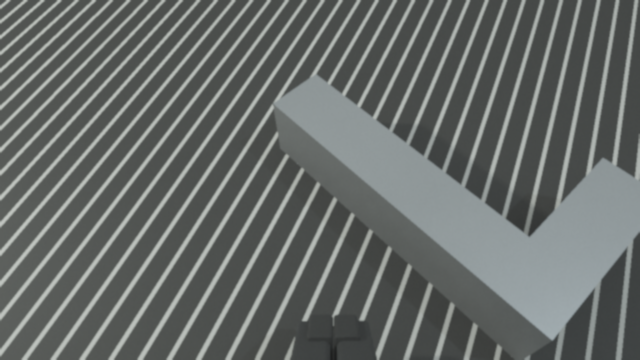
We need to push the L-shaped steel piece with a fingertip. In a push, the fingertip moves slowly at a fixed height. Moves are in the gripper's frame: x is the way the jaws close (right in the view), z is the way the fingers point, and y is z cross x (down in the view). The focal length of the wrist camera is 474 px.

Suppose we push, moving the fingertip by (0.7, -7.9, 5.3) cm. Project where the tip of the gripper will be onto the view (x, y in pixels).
(349, 104)

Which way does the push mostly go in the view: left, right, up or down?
up

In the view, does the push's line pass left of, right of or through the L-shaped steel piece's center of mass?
Left of it

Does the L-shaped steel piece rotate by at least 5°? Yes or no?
Yes

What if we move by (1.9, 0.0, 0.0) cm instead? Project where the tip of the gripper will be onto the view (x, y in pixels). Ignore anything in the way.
(401, 355)
